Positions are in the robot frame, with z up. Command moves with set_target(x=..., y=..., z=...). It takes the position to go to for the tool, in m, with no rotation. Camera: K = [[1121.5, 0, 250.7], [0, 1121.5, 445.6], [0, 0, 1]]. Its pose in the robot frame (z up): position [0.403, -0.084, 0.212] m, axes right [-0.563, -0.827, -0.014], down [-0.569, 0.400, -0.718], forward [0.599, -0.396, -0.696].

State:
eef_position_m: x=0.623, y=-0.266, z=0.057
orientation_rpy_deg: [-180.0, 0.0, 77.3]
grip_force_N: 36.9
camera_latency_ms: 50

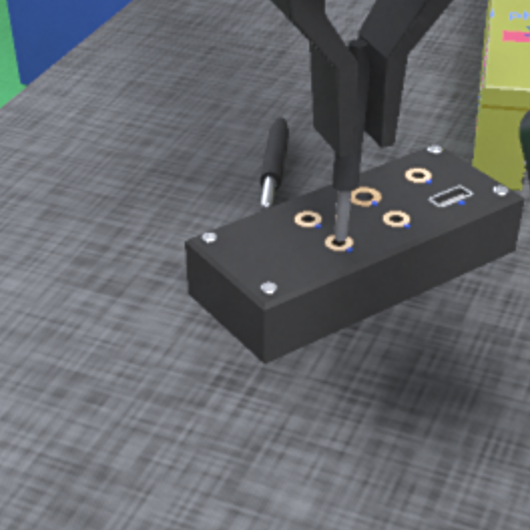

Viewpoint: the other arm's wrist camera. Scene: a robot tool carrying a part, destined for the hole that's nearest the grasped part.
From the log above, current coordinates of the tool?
x=0.623, y=-0.266, z=0.057

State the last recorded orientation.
[-180.0, 0.0, 77.3]

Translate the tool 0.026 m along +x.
set_target(x=0.649, y=-0.266, z=0.057)
